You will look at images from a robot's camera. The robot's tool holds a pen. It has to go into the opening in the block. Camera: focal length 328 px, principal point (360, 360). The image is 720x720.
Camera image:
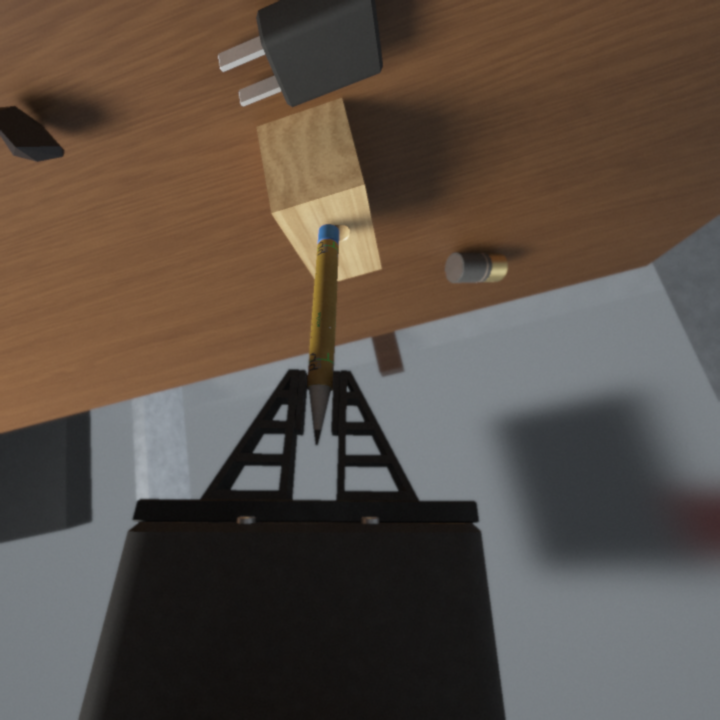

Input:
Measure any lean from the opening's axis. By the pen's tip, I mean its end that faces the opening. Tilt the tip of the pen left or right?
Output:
Left
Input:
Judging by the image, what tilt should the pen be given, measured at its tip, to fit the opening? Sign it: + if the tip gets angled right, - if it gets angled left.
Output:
-12°
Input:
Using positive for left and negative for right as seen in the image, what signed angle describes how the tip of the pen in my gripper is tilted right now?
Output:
-12°
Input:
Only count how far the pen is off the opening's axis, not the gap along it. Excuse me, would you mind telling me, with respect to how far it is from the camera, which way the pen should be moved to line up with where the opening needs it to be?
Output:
Farther from the camera
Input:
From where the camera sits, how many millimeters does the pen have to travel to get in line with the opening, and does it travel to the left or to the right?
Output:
2.8 mm, to the right
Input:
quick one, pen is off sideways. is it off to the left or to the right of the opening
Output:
to the left
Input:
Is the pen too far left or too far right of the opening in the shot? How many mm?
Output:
Left, 2.8 mm
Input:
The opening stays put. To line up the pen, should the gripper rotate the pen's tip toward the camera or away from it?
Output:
Rotate the tip 11° toward the camera.
